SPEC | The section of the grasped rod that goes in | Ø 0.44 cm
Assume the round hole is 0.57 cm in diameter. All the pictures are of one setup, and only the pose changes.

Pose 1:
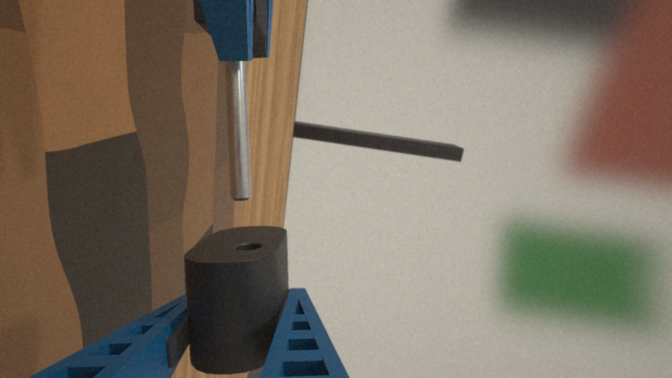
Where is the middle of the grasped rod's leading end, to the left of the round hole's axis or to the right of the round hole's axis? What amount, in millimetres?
Left, 1.1 mm
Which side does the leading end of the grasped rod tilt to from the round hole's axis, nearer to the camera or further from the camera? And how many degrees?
0°
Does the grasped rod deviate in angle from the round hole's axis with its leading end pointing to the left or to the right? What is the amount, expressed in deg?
0°

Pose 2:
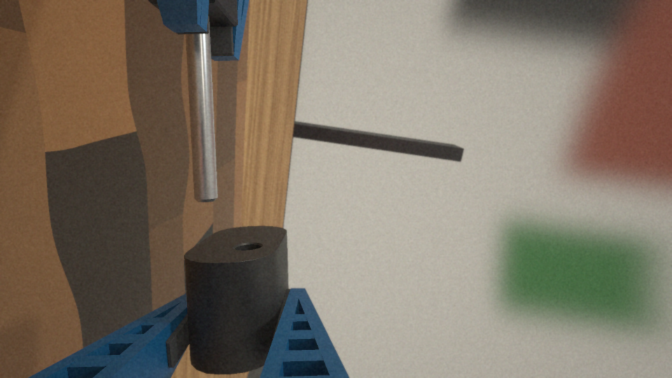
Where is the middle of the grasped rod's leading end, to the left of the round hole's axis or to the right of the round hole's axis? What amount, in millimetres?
Left, 8.0 mm
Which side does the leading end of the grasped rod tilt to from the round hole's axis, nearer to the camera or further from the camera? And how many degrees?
0°
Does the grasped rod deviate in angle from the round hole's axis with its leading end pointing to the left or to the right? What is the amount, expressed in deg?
0°

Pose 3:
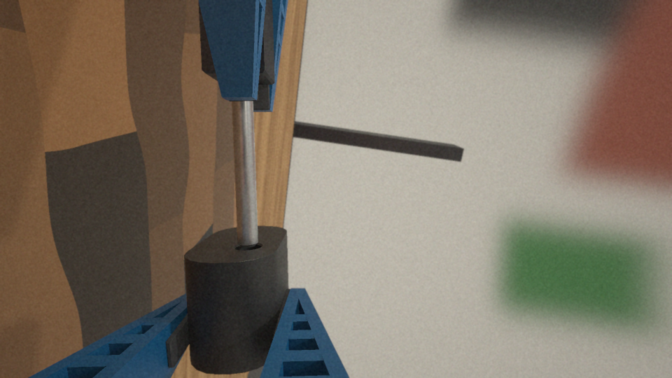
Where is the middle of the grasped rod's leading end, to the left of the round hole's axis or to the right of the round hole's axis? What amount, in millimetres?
0.0 mm
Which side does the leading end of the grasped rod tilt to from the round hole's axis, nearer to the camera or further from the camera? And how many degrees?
0°
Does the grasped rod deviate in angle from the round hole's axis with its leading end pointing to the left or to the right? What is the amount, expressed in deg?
0°
